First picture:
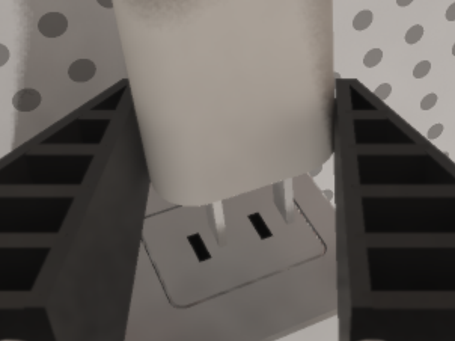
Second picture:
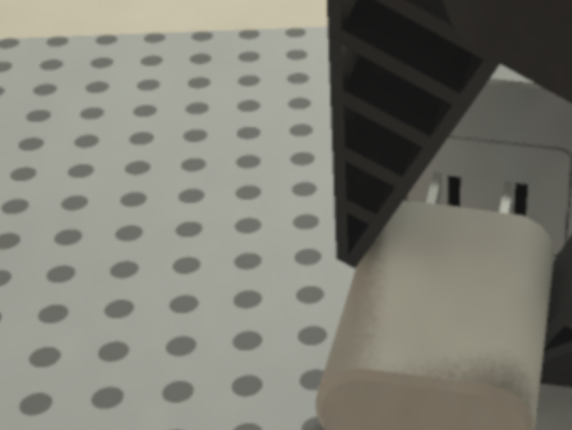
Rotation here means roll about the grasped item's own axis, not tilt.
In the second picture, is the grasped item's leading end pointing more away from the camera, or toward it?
away
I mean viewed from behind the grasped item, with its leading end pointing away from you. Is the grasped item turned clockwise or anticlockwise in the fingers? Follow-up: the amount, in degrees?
24° anticlockwise
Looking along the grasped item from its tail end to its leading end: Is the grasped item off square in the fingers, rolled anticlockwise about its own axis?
yes
